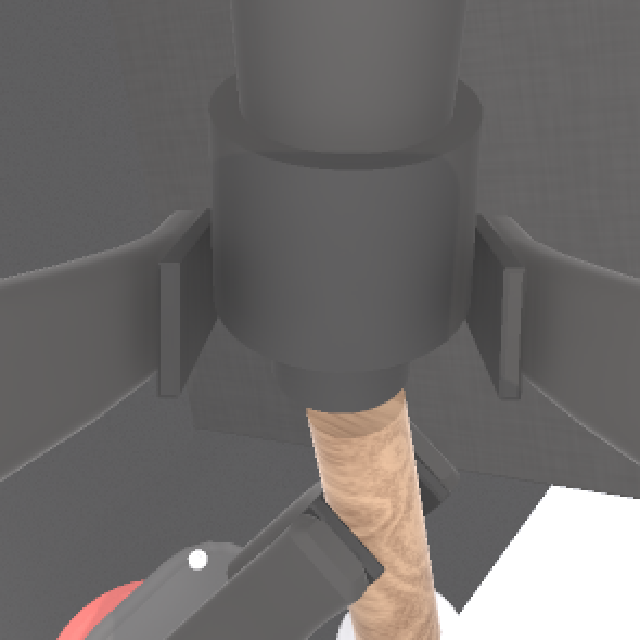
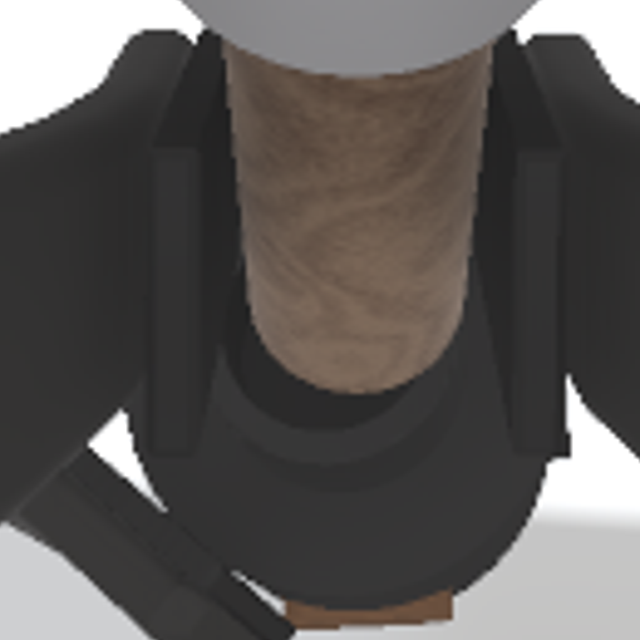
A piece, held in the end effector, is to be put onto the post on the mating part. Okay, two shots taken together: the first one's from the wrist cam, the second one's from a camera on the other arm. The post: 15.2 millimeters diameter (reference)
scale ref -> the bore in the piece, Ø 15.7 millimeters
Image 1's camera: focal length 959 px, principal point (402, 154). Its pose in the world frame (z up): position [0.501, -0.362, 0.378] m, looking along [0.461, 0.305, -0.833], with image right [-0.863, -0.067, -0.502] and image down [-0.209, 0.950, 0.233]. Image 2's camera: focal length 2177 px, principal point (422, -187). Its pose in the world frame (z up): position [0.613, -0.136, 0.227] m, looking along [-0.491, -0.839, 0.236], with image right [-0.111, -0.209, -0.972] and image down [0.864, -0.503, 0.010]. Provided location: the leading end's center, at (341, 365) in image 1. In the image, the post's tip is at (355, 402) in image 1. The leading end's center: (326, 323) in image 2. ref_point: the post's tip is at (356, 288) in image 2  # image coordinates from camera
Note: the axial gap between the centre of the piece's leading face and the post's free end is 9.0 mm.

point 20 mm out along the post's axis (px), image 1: (336, 294)
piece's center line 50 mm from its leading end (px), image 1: (348, 47)
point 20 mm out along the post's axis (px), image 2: (356, 385)
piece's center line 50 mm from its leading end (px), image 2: (372, 438)
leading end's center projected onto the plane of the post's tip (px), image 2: (325, 277)
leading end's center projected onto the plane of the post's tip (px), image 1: (350, 413)
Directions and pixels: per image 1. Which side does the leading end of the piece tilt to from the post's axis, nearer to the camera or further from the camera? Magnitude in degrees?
further, 3°
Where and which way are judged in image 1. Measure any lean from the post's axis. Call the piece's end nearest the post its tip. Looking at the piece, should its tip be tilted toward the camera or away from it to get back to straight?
toward
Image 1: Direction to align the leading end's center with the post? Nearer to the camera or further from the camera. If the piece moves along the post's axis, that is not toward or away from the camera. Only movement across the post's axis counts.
further
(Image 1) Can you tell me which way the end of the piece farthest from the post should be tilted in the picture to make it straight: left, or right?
Left
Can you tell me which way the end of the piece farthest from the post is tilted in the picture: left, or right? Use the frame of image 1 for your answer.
Right
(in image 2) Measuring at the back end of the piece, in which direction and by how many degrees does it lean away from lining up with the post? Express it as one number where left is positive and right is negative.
-5°
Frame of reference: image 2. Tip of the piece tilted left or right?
Left
